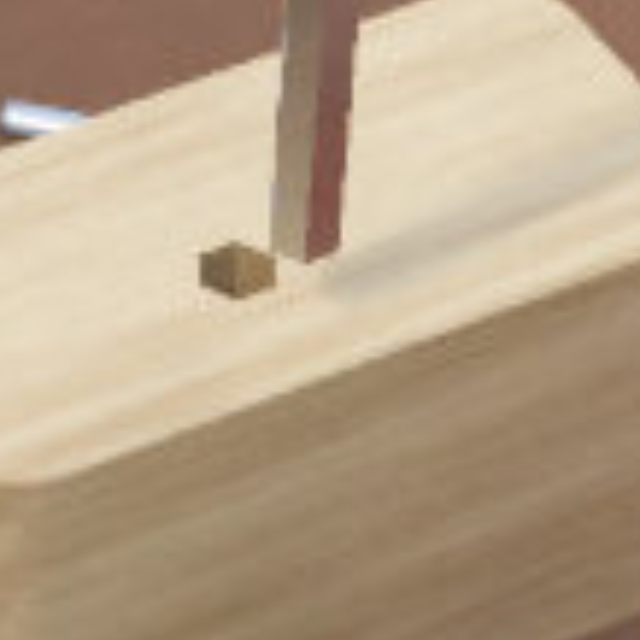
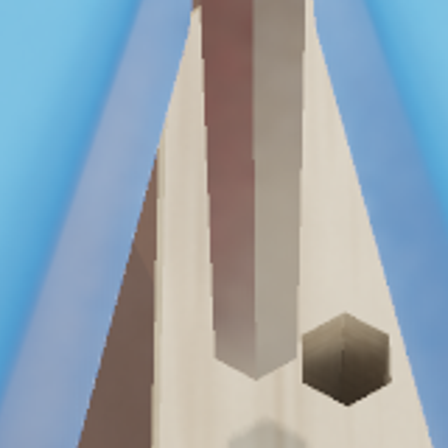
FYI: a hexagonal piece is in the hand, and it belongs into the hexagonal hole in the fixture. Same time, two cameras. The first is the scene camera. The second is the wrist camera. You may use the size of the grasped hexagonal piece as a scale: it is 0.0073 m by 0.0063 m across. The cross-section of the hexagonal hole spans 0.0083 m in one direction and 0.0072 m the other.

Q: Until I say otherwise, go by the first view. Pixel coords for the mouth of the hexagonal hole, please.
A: x=236, y=270

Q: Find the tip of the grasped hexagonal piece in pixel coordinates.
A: x=303, y=239

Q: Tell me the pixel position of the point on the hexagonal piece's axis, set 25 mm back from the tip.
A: x=320, y=31

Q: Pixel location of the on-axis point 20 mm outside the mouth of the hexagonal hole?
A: x=245, y=109

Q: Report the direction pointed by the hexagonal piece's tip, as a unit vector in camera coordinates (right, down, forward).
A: [0.01, 0.70, 0.71]

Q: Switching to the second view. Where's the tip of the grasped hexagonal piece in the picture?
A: x=255, y=337

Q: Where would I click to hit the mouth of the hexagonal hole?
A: x=346, y=358

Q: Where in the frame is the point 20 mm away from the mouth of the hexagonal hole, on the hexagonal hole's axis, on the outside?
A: x=353, y=241

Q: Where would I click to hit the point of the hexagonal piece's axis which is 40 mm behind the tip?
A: x=253, y=66

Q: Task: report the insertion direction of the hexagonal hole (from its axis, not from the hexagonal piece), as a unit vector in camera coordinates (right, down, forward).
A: [0.01, 0.63, 0.78]

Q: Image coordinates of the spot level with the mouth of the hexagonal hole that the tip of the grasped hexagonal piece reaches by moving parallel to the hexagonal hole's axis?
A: x=255, y=386

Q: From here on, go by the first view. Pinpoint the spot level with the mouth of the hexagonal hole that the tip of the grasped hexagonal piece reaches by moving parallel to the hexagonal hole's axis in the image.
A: x=298, y=310

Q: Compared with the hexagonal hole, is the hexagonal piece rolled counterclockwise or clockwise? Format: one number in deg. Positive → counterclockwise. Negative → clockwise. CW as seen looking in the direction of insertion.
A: 0

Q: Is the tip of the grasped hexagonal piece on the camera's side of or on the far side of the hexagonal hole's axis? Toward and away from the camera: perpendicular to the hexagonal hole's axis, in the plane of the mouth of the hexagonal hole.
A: Camera's side

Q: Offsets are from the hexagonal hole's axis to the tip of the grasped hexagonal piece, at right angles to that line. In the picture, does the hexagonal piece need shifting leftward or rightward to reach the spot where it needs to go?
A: It needs shifting leftward.

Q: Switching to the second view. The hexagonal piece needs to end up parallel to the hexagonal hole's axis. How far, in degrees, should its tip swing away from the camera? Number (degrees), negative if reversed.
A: -1

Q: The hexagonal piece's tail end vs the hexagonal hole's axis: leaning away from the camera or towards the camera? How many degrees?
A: Towards, 1°
